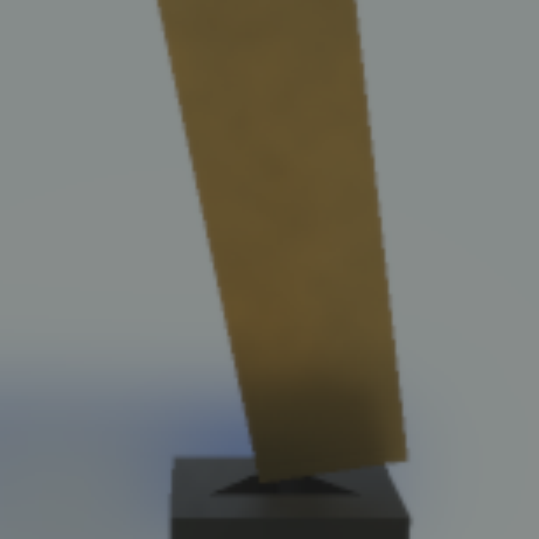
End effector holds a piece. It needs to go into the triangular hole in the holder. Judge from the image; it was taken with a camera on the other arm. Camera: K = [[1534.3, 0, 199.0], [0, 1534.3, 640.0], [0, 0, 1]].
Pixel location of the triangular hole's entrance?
(283, 484)
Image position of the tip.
(330, 443)
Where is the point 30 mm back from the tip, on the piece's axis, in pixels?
(276, 109)
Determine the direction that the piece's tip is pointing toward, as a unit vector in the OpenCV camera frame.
[0.18, 0.66, 0.73]
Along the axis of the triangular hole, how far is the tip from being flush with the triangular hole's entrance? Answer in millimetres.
3 mm
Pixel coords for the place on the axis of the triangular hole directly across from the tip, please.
(283, 451)
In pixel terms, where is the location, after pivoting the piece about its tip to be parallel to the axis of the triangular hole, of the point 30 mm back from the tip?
(342, 50)
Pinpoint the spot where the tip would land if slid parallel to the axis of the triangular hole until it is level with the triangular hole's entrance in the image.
(329, 476)
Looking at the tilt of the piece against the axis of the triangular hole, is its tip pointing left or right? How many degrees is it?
Right, 9 degrees
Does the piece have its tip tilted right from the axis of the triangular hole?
Yes
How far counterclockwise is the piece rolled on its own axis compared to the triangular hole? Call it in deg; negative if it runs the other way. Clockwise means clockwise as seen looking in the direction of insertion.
-2
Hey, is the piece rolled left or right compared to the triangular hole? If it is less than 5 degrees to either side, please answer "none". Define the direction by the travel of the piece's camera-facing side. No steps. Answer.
none
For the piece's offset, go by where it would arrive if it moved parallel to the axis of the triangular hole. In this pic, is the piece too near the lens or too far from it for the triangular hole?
Too far
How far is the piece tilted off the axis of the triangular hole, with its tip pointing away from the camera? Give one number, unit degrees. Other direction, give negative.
+29
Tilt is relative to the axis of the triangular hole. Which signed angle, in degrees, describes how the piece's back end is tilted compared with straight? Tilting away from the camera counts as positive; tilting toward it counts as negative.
-29°
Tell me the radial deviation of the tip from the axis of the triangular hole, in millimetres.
5 mm
